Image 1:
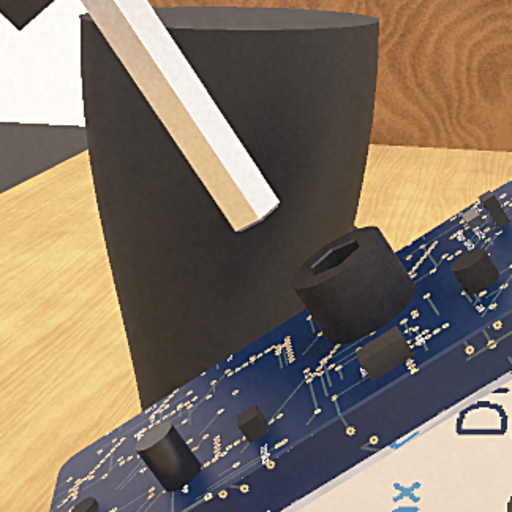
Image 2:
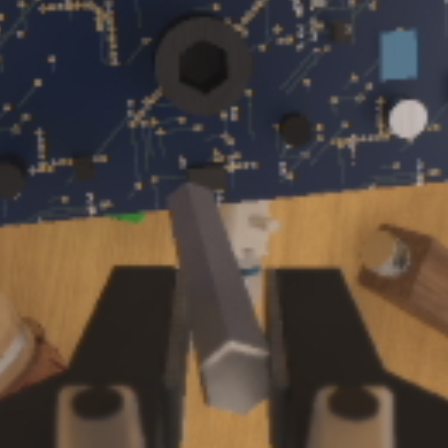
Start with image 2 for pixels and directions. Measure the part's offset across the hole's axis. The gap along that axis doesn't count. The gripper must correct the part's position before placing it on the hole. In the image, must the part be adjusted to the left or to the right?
To the right

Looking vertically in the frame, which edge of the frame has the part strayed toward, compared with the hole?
The bottom edge

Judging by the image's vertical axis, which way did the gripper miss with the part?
Down
